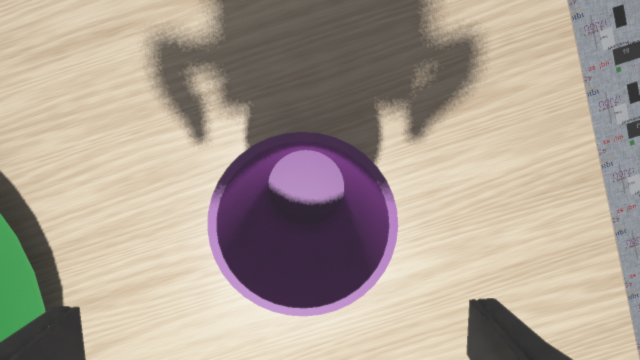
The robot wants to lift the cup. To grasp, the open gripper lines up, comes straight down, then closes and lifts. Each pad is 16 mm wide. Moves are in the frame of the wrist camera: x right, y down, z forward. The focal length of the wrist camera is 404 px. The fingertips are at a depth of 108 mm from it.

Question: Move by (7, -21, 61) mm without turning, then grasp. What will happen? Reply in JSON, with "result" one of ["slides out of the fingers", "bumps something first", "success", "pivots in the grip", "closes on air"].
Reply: {"result": "success"}

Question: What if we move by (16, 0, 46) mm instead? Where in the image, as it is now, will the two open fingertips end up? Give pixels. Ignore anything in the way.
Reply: (198, 287) and (466, 282)

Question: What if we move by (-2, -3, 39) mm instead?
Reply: (140, 285) and (421, 280)

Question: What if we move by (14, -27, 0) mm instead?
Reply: (137, 232) and (519, 226)

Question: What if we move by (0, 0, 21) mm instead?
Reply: (122, 308) and (443, 302)

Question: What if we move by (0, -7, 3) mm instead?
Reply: (90, 303) and (463, 296)

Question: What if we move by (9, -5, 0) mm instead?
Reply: (117, 314) and (500, 307)
